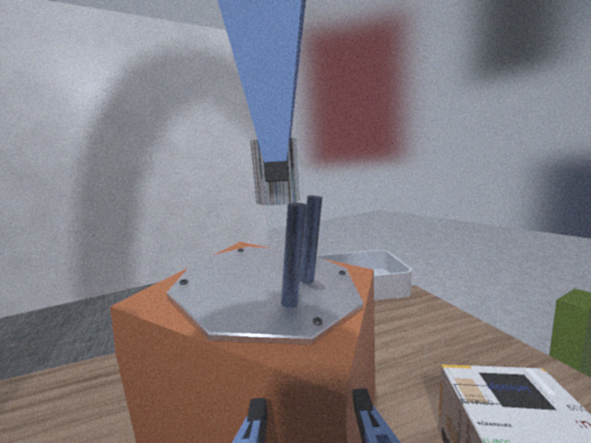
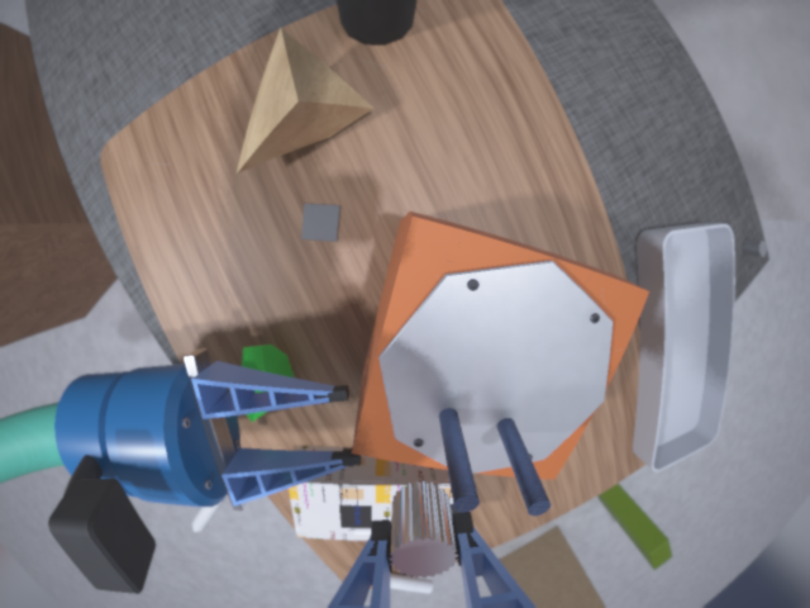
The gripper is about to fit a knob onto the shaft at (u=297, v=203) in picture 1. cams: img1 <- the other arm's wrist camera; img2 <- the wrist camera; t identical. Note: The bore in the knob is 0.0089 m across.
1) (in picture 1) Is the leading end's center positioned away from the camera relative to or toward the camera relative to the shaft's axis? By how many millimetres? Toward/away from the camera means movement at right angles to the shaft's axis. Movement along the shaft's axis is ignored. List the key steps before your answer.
Picture 1: leading end at (278, 201), shaft at (297, 203)
Picture 2: leading end at (420, 502), shaft at (466, 504)
Let g be the gap along the axis, d the offset away from picture 1's camera, and s the offset to the right in picture 1
s ≈ -8.0 mm
In picture 1 it looks 0.5 mm out along the axis: 0.98 g + 0.18 d + 0.01 s = 0.5
In picture 2 it looks -13.4 mm across the axis (right is positive): 1.0 d - 0.1 s = -13.4
Solving: g = 3.2 mm, d = -14.2 mm
So: toward, 14.2 mm
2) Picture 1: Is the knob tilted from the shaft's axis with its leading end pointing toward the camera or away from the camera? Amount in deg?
0°
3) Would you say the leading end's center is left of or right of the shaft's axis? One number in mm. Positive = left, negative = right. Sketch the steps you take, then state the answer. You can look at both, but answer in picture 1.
Leading end at (278, 201), shaft at (297, 203)
Gap along the axis ≈ 3.3 mm
Pushed straight on, it lands at (277, 209)
Its miss has a component of 18.9 px left
Scale that way ≈ 2.37 px/mm
Offset = 18.9 / 2.37 = 8.0 mm
So: +8.0
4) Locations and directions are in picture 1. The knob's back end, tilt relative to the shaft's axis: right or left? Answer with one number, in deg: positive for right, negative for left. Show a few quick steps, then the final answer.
Leading end at (278, 201)
10 mm back along its center line: (276, 175)
If it were straight, that would be at (279, 175)
The difference has a component of 3.5 px left
At about 2.62 px/mm, that's 3.5 / 2.62 = 1.3 mm
Its back end leans asin(1.3 / 10) = 7° that way, so its leading end points right
So: -7
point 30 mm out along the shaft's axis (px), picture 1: (302, 134)
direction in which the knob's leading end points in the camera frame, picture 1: [0.06, 0.97, 0.25]
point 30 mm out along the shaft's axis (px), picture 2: (482, 582)
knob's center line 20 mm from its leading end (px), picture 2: (423, 550)
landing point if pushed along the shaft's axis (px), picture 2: (420, 494)
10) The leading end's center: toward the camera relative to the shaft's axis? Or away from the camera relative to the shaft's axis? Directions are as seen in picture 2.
toward
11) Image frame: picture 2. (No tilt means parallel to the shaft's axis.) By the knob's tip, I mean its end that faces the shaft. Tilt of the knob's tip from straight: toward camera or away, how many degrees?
Away, 8°
